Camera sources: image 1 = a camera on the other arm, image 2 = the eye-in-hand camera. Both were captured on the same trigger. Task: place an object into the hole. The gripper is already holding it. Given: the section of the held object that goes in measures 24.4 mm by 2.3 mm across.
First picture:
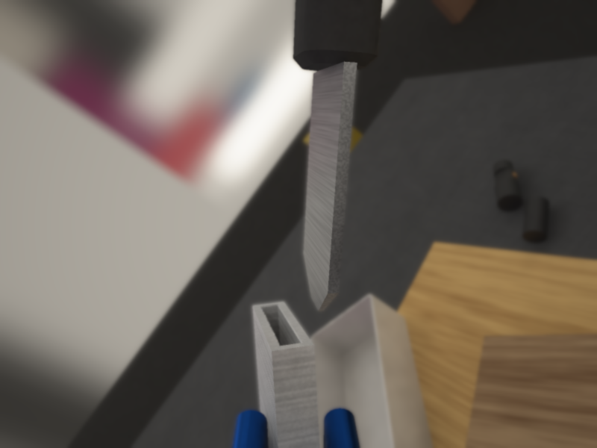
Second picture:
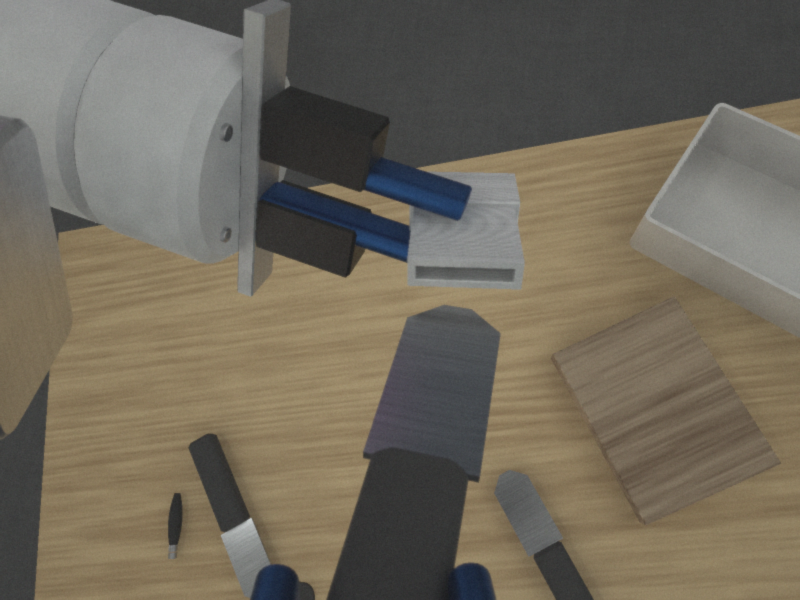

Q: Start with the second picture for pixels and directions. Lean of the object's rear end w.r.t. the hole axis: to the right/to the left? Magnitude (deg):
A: Left, 9°
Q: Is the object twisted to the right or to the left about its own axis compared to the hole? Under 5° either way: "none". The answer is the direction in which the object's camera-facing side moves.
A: none
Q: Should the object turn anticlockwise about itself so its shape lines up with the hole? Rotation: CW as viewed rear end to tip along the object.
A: Yes
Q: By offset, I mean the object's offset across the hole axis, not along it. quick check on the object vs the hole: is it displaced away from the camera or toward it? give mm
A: away from the camera, 9 mm
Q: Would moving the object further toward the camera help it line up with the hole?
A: Yes
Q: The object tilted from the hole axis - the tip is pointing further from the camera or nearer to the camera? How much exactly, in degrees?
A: Nearer, 4°
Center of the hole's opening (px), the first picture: [278, 322]
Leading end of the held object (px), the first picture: [316, 304]
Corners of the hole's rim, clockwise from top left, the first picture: [261, 306], [277, 304], [301, 342], [280, 345]
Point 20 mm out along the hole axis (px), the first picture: [273, 234]
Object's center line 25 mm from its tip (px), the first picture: [323, 195]
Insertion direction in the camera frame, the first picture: [0.06, 0.99, 0.12]
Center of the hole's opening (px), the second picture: [464, 274]
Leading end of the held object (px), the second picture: [457, 308]
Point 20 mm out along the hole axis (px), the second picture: [465, 321]
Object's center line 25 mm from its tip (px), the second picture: [441, 376]
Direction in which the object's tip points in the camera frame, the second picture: [0.23, -0.64, 0.74]
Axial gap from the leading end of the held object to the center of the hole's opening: 4 mm
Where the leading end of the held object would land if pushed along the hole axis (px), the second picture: [457, 300]
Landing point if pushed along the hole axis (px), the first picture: [317, 319]
